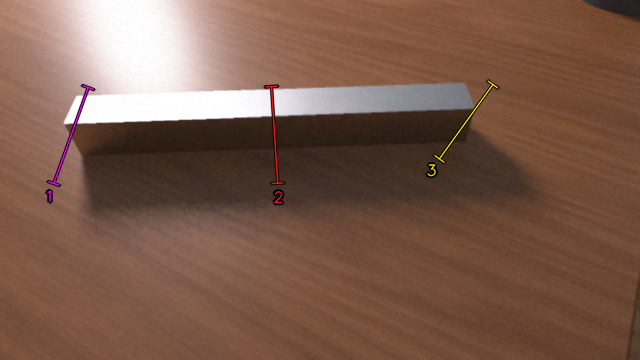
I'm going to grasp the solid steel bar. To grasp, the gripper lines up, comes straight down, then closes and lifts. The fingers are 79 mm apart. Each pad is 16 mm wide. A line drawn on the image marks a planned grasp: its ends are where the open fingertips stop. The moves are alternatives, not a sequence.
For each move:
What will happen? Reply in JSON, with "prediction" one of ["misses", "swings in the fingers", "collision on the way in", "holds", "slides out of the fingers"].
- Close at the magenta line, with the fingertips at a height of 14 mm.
{"prediction": "swings in the fingers"}
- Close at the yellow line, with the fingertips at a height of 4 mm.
{"prediction": "slides out of the fingers"}
